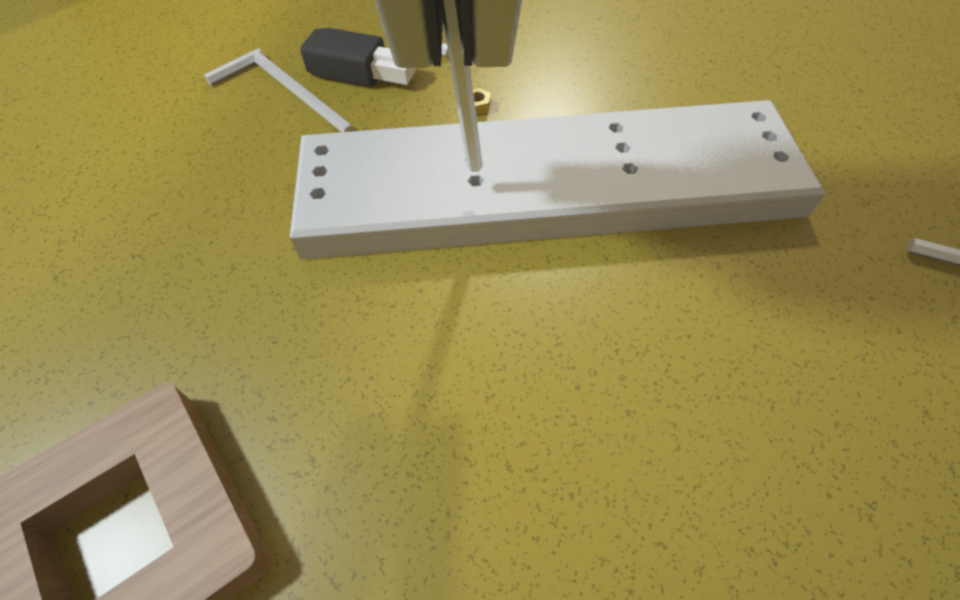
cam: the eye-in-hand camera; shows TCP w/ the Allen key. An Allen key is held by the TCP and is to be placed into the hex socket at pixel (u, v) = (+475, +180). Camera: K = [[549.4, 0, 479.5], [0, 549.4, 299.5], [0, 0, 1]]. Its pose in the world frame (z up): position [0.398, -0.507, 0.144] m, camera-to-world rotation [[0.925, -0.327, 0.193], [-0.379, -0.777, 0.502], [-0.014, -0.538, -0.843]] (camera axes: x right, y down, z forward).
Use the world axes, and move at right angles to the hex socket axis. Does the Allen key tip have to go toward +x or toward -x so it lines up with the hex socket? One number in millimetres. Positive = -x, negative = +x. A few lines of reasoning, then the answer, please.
Move to the right ≈ 0.1 mm, along [0.93, -0.36, 0.00]
Move away from the viewer ≈ 3.9 mm, along [0.36, 0.93, 0.00]
x: 0.1 × 0.93 + 3.9 × 0.36 = 1.5 mm
Final answer: -1.5
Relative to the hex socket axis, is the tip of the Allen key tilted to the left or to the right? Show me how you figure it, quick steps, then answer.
Tip at (475, 167)
50 mm back along its center line: (451, 11)
If it were straight, that would be at (470, 8)
The difference has a component of 18.7 px to the left
At about 4.3 px/mm, that's 18.7 / 4.3 = 4.3 mm
Its top leans asin(4.3 / 50) = 5° that way, so its tip points to the right
Final answer: Right
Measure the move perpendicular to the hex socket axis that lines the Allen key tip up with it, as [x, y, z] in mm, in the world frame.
[1.5, 3.6, 0.0]
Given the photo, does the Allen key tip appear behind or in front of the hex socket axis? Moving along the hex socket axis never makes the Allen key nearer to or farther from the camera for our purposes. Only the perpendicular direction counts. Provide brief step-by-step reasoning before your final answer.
Tip at (475, 167), hex socket at (475, 180)
Gap along the axis ≈ 9.5 mm
Pushed straight in, it lands at (475, 189)
Its miss has a component of 8.8 px toward the viewer
Scale that way ≈ 2.24 px/mm
Offset = 8.8 / 2.24 = 3.9 mm
Final answer: In front
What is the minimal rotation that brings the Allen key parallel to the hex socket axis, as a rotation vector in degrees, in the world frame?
[1, 5, 0]
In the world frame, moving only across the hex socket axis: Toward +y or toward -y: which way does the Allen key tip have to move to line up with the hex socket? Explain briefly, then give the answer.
Move to the right ≈ 0.1 mm, along [0.93, -0.36, 0.00]
Move away from the viewer ≈ 3.9 mm, along [0.36, 0.93, 0.00]
y: 0.1 × -0.36 + 3.9 × 0.93 = 3.6 mm
Final answer: +y
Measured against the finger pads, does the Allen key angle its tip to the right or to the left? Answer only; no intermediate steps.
Right
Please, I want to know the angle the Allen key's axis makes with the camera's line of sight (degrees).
46 degrees
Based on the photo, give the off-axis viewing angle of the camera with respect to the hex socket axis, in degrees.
45 degrees
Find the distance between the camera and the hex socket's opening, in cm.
18.5 cm
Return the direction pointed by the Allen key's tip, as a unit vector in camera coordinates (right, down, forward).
[0.10, 0.52, 0.85]
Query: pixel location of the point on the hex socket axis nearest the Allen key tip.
(475, 158)
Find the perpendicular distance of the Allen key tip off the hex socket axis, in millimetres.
3.9 mm
